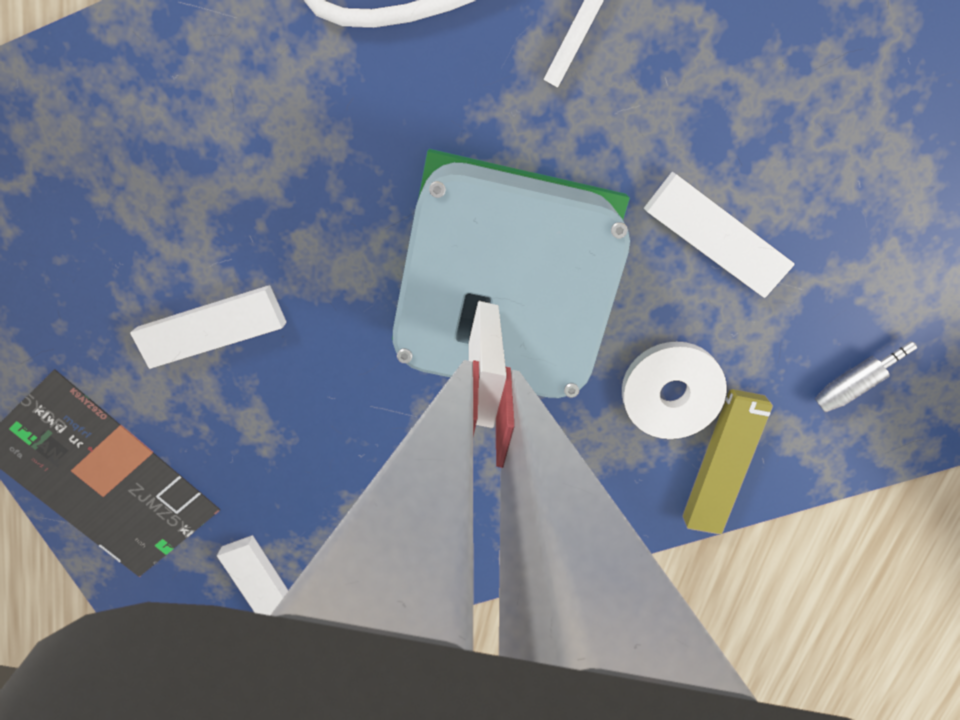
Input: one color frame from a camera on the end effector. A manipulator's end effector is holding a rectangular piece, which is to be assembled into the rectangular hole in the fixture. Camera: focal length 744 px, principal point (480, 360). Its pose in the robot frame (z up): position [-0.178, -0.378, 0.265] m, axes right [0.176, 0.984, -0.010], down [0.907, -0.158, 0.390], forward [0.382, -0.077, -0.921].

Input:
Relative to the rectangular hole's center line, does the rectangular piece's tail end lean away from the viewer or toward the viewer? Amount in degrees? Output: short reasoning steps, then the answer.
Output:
If it were straight, the rectangular piece would be seen about 20° from end-on
It's seen about 21° from end-on
Its tail end leans 21 - 20 = 1° away from the viewer, so its leading end points toward the viewer
=> 1° away

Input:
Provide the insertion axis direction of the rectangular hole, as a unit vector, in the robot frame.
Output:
[0.00, 0.00, -1.00]

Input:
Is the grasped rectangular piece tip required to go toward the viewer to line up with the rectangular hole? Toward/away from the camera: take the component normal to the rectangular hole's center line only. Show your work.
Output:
Leading end at (483, 325), rectangular hole at (473, 320)
Gap along the axis ≈ 2.6 mm
Pushed straight in, it lands at (483, 322)
Its miss has a component of 1.9 px away from the viewer
Scale that way ≈ 2.86 px/mm
Offset = 1.9 / 2.86 = 0.7 mm
=> Yes

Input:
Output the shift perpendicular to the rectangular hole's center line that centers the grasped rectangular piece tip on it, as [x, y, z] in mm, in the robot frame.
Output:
[-1.4, -3.2, 0.0]

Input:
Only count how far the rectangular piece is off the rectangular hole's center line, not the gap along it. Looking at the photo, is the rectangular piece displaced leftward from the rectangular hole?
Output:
No

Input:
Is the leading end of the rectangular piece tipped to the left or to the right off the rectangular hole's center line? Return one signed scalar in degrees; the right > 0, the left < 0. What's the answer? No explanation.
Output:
-1

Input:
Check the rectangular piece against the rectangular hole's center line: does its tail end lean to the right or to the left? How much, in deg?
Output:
1° right
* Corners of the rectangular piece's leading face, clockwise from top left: (478, 301), (498, 305), (488, 348), (468, 344)
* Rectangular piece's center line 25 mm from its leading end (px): (485, 355)
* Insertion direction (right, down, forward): [0.01, -0.39, 0.92]
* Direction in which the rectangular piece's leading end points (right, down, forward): [-0.01, -0.39, 0.92]
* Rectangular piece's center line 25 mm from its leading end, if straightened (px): (483, 354)
